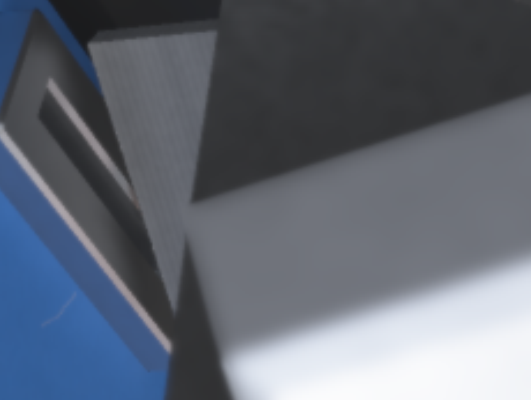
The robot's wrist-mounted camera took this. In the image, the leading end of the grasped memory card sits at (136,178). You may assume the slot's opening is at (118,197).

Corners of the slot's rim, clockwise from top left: (51,85), (187,269), (180,299), (41,115)
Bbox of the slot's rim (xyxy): [41, 85, 187, 299]
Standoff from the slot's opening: 1.4 mm
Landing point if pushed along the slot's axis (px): (120,179)
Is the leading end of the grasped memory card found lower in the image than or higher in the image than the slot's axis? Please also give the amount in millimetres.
Higher, 1.3 mm
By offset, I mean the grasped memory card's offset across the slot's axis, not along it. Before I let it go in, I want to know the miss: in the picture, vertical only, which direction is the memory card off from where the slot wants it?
Up
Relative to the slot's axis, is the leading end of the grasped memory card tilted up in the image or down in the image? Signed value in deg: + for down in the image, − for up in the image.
0
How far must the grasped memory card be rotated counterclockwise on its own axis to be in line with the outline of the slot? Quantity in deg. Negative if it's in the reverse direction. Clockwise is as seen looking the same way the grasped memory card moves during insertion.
26
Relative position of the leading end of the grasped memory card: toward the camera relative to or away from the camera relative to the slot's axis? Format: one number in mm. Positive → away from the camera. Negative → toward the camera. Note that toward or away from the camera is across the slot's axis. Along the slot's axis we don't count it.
0.4
